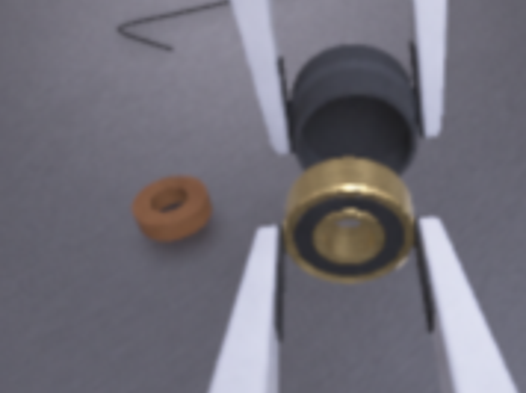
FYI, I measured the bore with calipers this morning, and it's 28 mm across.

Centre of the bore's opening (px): (356, 143)
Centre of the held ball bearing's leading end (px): (348, 208)
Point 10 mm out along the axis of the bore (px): (358, 167)
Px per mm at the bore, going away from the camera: 3.4
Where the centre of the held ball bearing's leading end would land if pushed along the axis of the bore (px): (345, 150)
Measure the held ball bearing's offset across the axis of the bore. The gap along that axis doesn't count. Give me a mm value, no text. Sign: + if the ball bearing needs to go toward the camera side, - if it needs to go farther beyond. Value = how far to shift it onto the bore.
1.6
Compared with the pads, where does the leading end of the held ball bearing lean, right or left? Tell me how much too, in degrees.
Right, 2°
